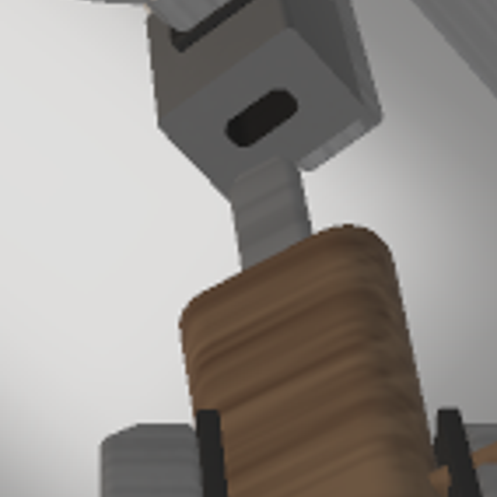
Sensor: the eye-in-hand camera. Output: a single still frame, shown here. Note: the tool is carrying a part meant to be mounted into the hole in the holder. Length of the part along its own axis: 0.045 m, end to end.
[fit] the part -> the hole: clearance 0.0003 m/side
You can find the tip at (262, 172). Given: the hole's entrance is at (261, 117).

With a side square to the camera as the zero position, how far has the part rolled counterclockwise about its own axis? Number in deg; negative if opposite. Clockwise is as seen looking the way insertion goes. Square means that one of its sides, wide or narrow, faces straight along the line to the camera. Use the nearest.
20.3
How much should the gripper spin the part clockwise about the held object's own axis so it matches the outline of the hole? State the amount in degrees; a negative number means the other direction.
-8.3
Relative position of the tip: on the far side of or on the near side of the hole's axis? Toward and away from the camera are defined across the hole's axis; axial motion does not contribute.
near side
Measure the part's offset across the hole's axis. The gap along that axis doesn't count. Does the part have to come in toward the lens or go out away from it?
out
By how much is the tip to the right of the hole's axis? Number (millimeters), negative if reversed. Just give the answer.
-1
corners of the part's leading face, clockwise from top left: (234, 177), (280, 153), (290, 168), (245, 192)
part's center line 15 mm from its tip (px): (293, 334)
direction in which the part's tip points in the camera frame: [-0.02, -0.49, 0.87]
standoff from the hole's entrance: 8 mm
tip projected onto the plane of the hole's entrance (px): (249, 99)
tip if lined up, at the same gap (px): (275, 191)
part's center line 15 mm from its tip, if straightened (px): (293, 334)
